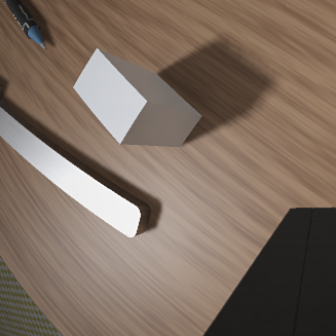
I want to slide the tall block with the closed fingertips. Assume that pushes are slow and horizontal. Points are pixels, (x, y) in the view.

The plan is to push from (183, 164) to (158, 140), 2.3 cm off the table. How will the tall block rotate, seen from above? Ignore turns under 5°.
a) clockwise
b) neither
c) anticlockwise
a
